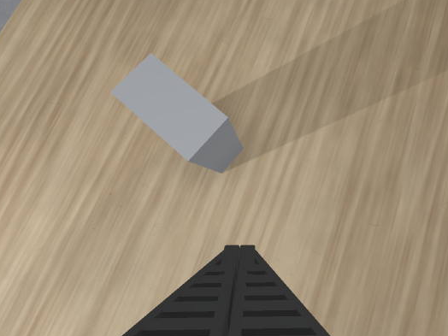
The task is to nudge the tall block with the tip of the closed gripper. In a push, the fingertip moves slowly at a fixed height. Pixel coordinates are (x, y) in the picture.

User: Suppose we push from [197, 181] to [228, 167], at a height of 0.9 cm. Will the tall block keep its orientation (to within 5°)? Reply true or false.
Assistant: false

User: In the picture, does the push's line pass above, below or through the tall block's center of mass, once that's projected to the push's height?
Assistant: Below it

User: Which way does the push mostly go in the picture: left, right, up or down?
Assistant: right
